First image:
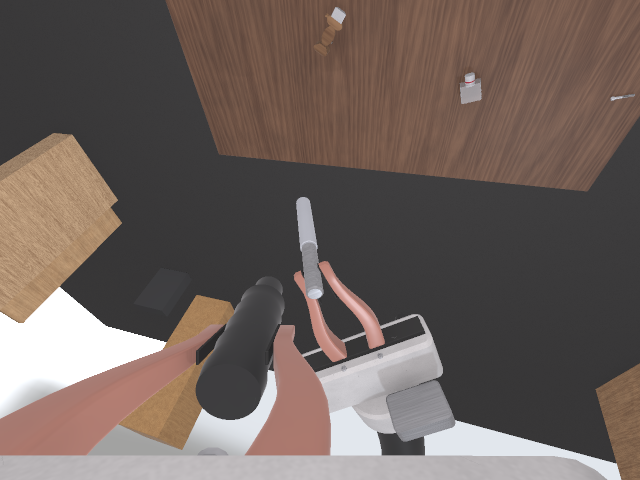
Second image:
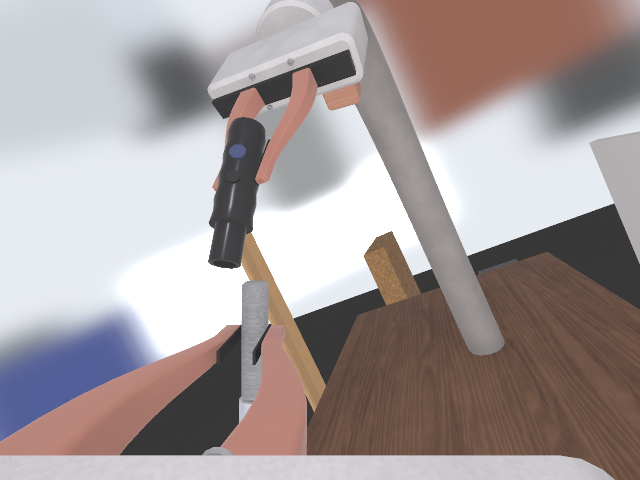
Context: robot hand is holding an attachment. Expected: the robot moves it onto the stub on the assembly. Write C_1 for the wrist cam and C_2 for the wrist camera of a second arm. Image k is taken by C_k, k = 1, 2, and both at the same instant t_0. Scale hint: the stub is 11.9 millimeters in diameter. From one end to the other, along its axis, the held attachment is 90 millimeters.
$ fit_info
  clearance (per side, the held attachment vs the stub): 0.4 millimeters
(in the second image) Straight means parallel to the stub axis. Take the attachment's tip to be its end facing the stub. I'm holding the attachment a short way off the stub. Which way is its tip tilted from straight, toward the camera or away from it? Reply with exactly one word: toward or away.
toward
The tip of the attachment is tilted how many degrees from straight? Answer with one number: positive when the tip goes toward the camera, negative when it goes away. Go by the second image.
+20°
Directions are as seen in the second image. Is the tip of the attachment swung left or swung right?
It's swung left.
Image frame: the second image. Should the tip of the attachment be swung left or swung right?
It should be swung right.
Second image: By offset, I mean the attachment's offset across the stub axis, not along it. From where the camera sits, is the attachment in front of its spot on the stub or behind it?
behind
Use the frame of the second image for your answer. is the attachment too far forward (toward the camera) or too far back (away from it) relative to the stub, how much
too far back, 28.2 mm
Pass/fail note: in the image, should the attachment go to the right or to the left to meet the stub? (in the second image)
To the right
